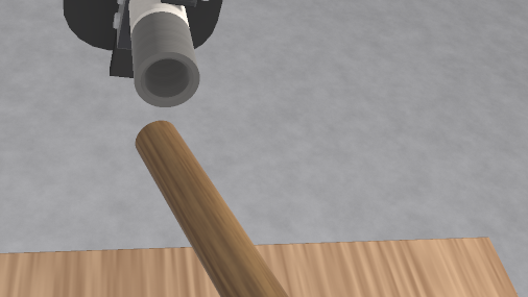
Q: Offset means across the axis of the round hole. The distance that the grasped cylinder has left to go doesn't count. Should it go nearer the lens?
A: No

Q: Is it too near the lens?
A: Yes

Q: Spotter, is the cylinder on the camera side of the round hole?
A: Yes

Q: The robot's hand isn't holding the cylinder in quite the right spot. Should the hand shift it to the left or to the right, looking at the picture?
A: It should shift it to the right.

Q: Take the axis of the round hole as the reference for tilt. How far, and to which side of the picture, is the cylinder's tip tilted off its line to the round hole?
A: 16° to the left

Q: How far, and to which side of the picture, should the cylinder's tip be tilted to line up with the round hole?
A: 16° to the right

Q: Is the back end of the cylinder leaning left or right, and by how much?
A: Right, 16°
